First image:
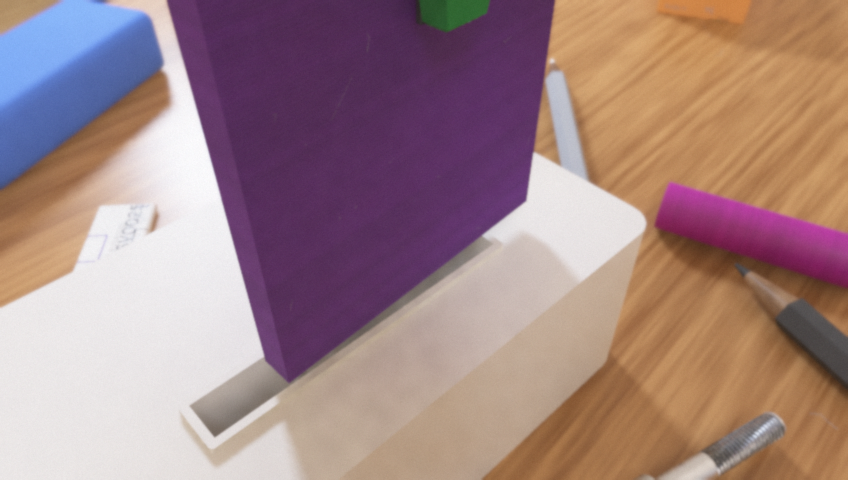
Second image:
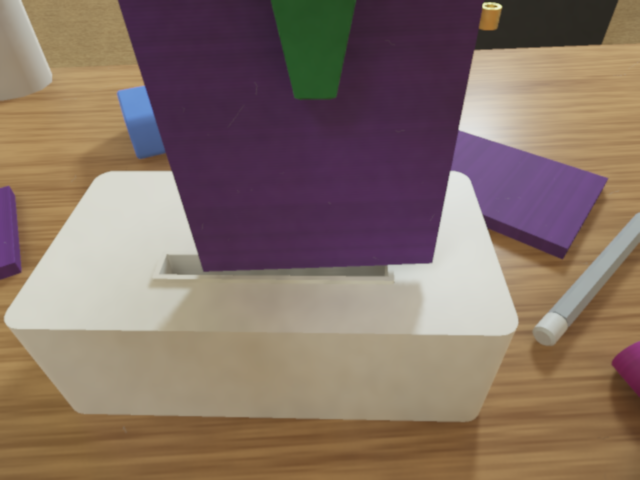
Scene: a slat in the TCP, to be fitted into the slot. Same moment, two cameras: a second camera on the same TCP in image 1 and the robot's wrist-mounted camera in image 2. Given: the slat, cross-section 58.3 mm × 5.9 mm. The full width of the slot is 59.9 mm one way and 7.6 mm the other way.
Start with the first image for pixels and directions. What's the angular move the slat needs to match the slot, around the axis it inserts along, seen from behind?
3 degrees clockwise
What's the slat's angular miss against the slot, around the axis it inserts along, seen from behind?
3 degrees counterclockwise
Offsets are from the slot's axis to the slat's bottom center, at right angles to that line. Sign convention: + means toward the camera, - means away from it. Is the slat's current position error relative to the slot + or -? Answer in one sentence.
The error is -.
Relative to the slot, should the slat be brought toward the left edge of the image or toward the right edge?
It should be brought toward the left edge.
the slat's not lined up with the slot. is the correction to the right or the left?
to the left
